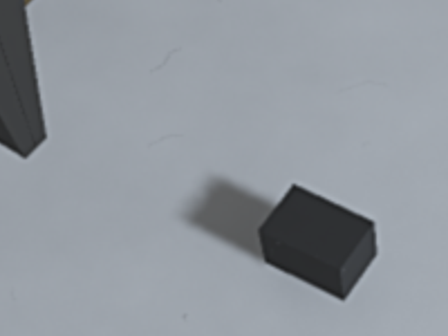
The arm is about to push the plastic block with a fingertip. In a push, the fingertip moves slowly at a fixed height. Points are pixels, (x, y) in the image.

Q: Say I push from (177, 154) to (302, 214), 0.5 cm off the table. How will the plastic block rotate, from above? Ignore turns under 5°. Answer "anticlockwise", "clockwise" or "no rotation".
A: clockwise
